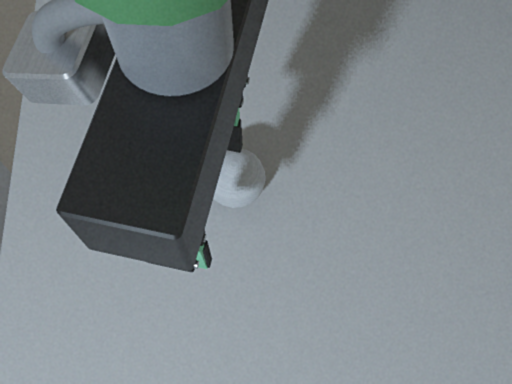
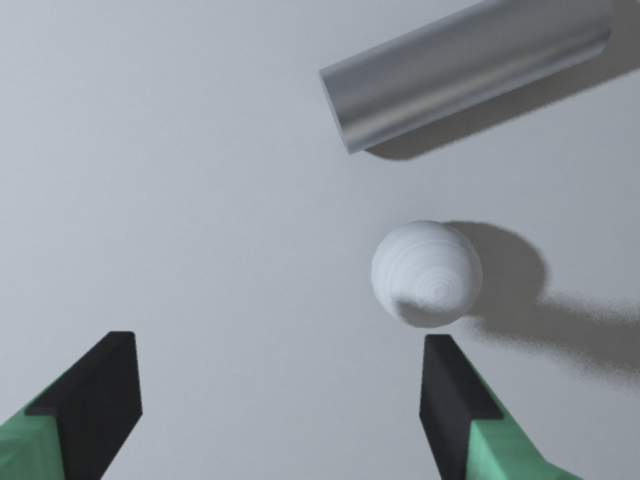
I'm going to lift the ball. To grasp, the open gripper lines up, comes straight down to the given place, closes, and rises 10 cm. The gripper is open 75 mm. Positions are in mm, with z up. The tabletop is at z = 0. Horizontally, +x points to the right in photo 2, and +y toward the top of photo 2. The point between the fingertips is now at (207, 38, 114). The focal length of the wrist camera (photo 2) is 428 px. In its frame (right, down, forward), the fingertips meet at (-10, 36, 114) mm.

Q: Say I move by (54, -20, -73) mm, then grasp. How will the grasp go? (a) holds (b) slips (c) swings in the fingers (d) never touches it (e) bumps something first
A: b

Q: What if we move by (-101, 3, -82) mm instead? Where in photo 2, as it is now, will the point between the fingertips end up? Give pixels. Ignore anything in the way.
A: (74, 271)

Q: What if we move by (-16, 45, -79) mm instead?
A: (257, 179)

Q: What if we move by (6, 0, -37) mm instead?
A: (307, 318)

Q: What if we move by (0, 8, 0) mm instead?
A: (279, 346)

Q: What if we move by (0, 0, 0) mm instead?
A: (280, 375)

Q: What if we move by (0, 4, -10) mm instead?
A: (283, 345)

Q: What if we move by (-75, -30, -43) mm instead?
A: (94, 386)

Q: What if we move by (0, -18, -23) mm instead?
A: (288, 385)
